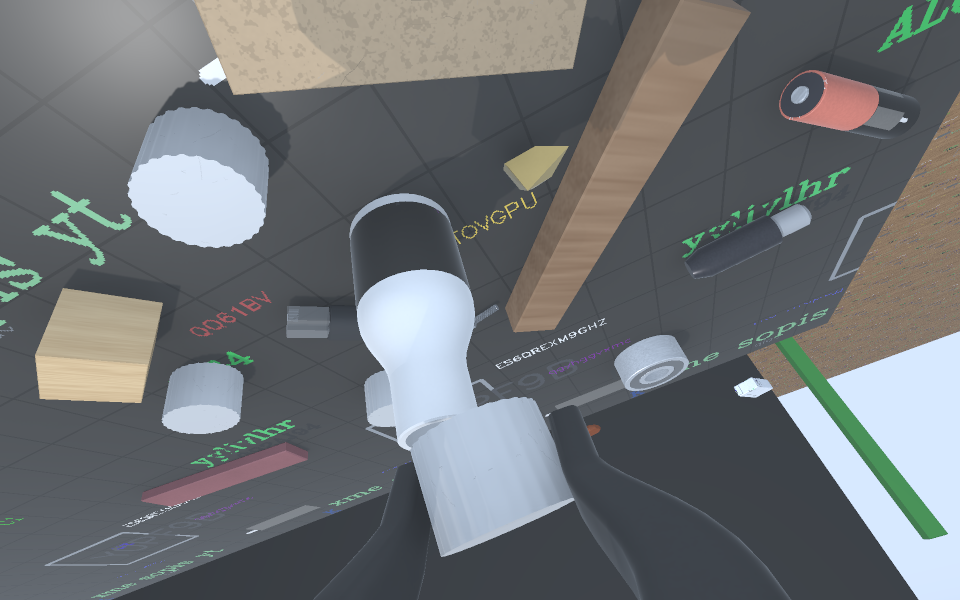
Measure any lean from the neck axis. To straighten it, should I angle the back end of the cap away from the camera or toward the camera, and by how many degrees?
Toward the camera, 5.0 degrees
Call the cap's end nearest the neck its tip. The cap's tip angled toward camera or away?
toward
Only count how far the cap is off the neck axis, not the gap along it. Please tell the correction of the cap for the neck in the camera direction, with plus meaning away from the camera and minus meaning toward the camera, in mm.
+19 mm
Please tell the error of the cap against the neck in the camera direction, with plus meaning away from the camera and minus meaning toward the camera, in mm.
-19 mm
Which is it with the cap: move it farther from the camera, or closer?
Move it farther from the camera, 19 mm.
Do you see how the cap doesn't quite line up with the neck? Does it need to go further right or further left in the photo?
It needs to go further left.
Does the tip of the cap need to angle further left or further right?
Further right
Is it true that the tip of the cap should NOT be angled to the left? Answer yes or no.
yes
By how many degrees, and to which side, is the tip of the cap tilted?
7.1° to the left
